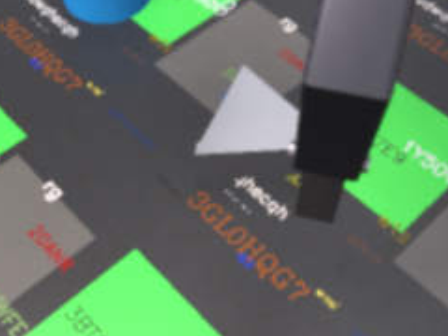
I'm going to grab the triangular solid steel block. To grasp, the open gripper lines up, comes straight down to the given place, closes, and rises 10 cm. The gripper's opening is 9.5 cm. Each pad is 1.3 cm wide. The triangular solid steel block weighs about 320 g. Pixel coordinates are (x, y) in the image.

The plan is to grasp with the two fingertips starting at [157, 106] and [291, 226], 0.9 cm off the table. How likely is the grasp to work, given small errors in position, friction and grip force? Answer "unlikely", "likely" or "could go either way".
could go either way
